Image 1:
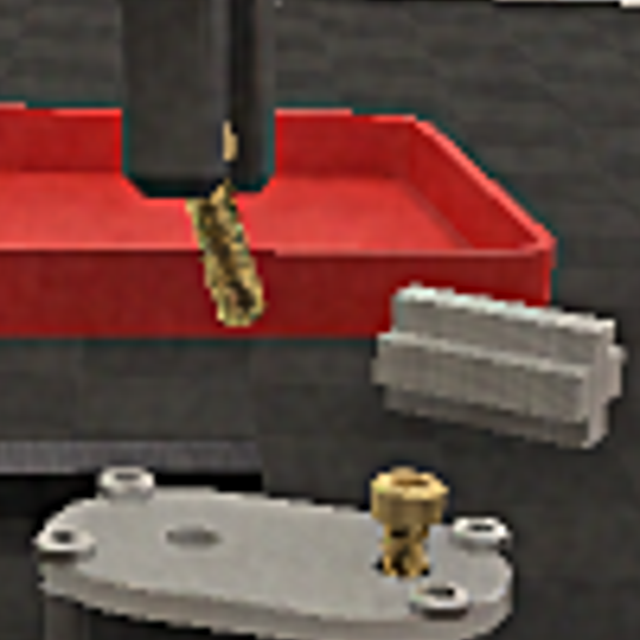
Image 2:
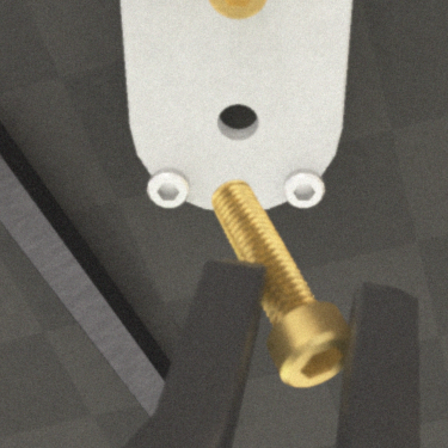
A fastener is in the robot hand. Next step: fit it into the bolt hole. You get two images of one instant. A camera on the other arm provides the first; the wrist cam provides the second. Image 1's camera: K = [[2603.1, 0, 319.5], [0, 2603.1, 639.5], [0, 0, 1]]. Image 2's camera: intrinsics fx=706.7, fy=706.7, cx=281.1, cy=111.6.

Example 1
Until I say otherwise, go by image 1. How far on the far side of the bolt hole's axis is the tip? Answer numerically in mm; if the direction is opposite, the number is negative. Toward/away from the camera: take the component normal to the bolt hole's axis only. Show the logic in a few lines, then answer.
Image 1: tip at [242, 313], bolt hole at [192, 537]
Image 2: tip at [230, 194], bolt hole at [238, 122]
Let g be the gap along the axis, d the offset away from image 1's camera, and s the offset to the right in image 1
s ≈ 4.3 mm
In image 1 it looks 23.9 mm out along the axis: 0.94 g + 0.35 d = 23.9
In image 2 it looks -0.7 mm across the axis (right is positive): -0.96 d - 0.29 s = -0.7
Solving: g = 25.6 mm, d = -0.6 mm
Answer: -0.6
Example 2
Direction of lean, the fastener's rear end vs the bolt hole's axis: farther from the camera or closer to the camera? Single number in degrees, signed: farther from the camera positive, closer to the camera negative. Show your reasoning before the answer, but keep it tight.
If it were straight, the fastener would be seen about 75° from end-on
It's seen about 57° from end-on
Its rear end leans 75 - 57 = 18° closer to the camera, so its tip points farther from the camera
Answer: -18
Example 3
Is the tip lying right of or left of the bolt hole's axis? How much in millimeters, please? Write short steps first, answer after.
Tip at [242, 313], bolt hole at [192, 537]
Gap along the axis ≈ 25.7 mm
Pushed straight in, it lands at [231, 541]
Its miss has a component of 38.9 px right
Scale that way ≈ 9.14 px/mm
Offset = 38.9 / 9.14 = 4.3 mm
Answer: right, 4.3 mm
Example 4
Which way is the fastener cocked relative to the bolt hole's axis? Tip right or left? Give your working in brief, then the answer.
Tip at [242, 313]
10 mm back along its center line: [220, 234]
If it were straight, that would be at [246, 220]
The difference has a component of 26.0 px left
At about 9.66 px/mm, that's 26.0 / 9.66 = 2.7 mm
Its rear end leans asin(2.7 / 10) = 16° that way, so its tip points right
Answer: right
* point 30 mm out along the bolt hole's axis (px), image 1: [203, 270]
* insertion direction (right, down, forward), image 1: [-0.06, 0.92, 0.38]
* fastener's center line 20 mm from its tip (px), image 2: [305, 332]
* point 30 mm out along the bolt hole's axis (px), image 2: [234, 247]
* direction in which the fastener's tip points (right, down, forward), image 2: [-0.41, -0.57, 0.71]
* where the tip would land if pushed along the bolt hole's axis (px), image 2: [234, 97]
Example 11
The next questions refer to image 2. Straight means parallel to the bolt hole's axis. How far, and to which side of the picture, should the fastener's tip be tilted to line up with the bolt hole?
22° to the right
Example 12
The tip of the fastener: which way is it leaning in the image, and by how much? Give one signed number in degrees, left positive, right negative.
22°
